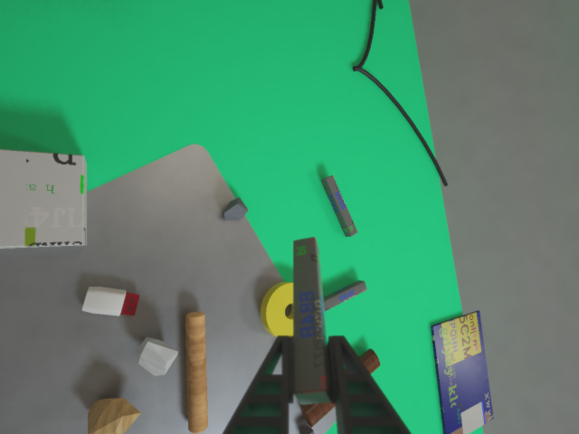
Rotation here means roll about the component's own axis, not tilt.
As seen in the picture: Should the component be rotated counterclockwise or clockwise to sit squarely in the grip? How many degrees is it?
15 degrees clockwise
